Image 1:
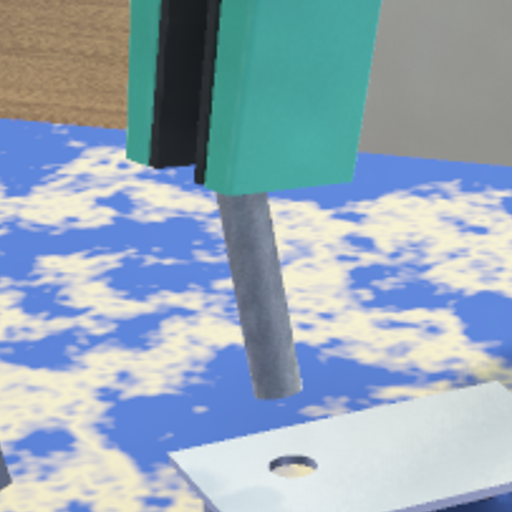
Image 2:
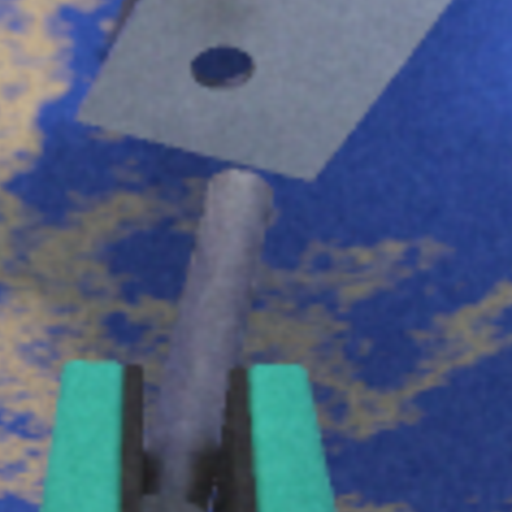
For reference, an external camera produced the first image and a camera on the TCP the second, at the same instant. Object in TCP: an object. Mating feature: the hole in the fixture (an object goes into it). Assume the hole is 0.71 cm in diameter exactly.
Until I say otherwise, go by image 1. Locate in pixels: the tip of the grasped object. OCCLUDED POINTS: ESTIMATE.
[278, 391]
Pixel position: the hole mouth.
[292, 466]
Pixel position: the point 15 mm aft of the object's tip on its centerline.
[258, 286]
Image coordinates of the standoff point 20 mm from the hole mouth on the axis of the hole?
[288, 337]
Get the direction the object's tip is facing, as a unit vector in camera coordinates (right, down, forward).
[0.14, 0.90, 0.41]
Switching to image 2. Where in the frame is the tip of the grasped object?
[240, 190]
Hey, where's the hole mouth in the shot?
[222, 68]
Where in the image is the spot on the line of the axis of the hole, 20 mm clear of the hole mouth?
[228, 215]
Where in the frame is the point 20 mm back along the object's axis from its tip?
[205, 351]
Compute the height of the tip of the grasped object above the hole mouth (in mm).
13.8 mm
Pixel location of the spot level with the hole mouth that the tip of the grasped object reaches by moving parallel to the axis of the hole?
[235, 93]
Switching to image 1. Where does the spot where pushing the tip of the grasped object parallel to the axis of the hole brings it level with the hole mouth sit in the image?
[281, 479]
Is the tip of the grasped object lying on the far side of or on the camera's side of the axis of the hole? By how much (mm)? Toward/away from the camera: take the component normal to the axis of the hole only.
Camera's side, 4.0 mm
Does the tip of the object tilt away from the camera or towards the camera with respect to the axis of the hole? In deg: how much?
Towards, 8°
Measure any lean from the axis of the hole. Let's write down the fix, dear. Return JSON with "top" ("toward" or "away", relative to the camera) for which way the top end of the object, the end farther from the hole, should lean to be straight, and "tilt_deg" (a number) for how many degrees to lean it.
{"top": "toward", "tilt_deg": 8}
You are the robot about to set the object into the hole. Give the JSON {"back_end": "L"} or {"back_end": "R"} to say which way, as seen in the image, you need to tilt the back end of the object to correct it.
{"back_end": "R"}
